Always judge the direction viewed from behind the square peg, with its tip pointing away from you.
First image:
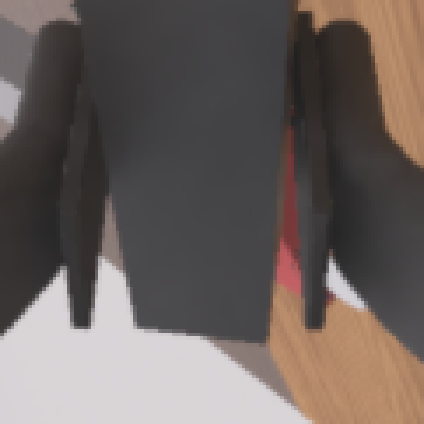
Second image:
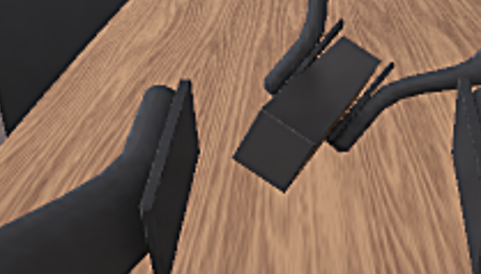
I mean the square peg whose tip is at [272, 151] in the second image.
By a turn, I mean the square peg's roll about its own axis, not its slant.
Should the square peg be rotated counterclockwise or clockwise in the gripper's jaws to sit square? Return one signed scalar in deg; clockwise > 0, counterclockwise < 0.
-7

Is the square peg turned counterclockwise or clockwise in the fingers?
clockwise
